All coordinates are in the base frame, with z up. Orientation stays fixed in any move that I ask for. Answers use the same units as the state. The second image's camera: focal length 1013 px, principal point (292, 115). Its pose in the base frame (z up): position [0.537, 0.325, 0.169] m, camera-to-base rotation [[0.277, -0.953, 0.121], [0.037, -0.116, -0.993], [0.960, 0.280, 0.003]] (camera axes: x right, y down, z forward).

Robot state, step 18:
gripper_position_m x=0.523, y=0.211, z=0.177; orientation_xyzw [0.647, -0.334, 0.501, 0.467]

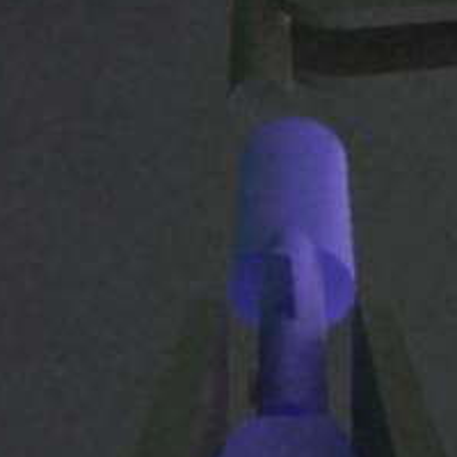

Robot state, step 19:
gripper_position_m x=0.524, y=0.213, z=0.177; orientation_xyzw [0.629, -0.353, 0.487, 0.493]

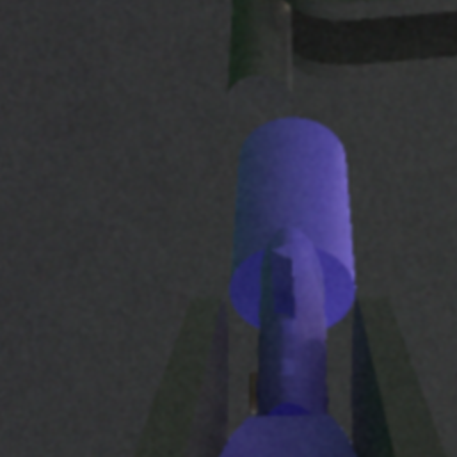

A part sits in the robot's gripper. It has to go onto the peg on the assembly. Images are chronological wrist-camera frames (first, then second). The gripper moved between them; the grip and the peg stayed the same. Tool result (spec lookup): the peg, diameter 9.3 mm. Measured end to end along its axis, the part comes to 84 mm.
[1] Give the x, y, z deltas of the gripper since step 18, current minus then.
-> x=0.001, y=0.002, z=0.000
